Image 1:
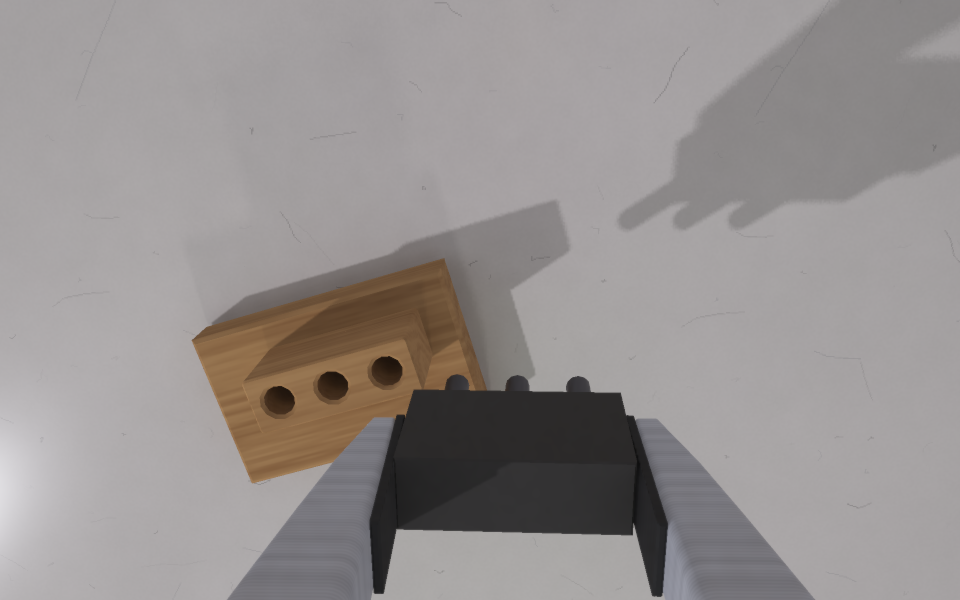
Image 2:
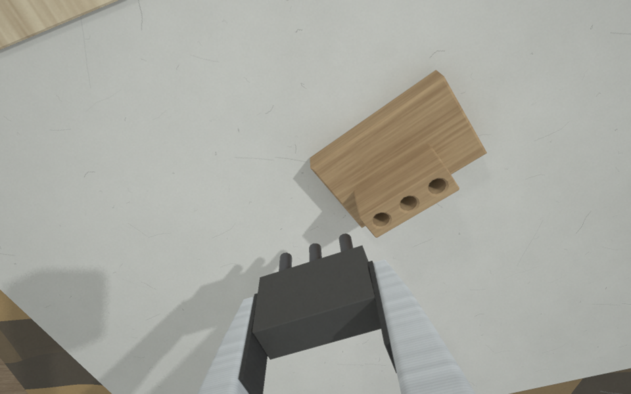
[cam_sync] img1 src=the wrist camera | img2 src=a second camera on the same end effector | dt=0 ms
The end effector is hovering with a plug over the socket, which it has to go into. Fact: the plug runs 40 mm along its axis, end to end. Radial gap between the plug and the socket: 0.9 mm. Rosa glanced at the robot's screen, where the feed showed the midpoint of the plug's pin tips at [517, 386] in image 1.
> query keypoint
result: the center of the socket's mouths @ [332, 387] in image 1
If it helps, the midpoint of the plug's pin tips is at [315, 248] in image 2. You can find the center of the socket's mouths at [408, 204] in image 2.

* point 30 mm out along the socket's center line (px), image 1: [295, 453]
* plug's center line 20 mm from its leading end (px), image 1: [516, 434]
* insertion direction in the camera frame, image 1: [0.04, -0.29, 0.96]
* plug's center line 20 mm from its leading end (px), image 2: [317, 283]
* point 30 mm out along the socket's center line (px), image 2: [432, 256]
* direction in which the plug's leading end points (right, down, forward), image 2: [-0.03, -0.48, 0.88]
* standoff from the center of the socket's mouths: 5.1 mm
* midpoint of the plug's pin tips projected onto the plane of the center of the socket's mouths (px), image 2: [314, 240]
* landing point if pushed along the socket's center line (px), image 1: [517, 376]
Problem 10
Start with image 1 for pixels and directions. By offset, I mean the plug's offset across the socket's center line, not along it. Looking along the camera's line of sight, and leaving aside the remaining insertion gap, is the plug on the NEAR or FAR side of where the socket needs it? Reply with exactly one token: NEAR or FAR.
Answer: NEAR
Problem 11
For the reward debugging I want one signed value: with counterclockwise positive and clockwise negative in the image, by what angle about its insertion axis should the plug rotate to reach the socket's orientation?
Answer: 17°
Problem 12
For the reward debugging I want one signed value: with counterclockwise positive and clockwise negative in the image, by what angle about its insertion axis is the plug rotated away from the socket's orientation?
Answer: -17°
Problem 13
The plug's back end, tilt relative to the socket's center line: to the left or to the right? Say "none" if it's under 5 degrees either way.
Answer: none
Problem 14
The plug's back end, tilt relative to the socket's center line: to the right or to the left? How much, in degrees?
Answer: 0 degrees
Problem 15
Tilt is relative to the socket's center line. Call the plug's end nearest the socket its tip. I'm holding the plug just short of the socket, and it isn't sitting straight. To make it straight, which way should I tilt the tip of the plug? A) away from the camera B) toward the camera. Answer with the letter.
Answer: A
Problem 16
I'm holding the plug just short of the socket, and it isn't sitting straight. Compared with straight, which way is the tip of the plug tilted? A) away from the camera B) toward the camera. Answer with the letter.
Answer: B
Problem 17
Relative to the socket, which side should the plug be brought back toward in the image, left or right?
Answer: Left
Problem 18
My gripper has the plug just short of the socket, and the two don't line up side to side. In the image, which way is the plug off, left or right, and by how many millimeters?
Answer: Right, 36.3 mm
